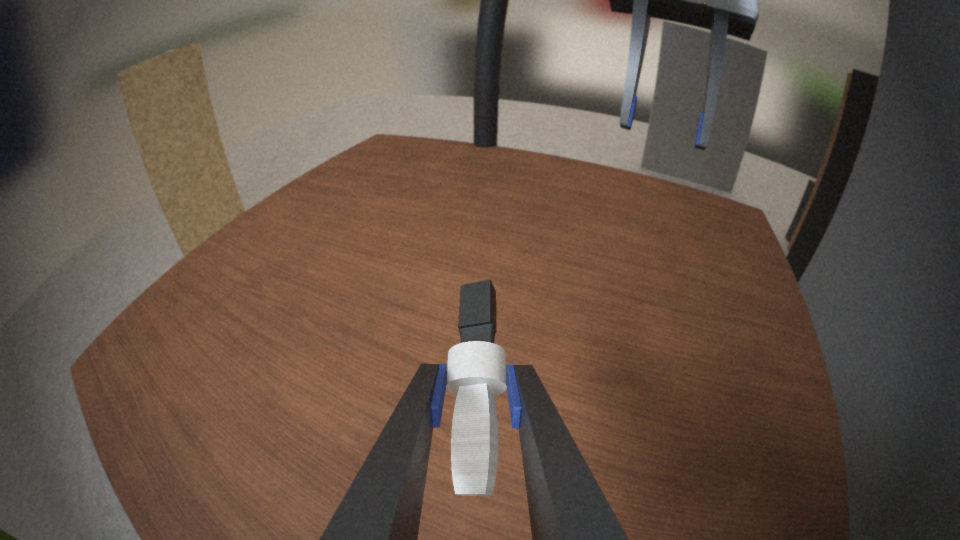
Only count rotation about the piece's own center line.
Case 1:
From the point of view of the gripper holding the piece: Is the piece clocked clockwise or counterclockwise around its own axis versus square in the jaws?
counterclockwise

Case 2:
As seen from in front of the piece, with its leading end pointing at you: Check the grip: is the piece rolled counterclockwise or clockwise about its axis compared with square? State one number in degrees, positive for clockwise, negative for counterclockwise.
+19
